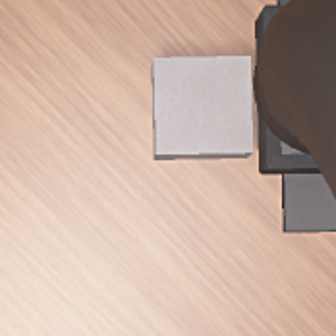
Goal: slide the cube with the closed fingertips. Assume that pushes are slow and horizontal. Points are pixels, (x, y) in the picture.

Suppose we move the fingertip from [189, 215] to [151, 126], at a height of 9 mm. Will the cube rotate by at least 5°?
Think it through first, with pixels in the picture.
In the picture, it goes mostly up.
The center of mass is at [201, 109].
The push's line passes left of the center of mass.
Pushing up, left of the center of mass, turns it clockwise.
Answer: Yes.
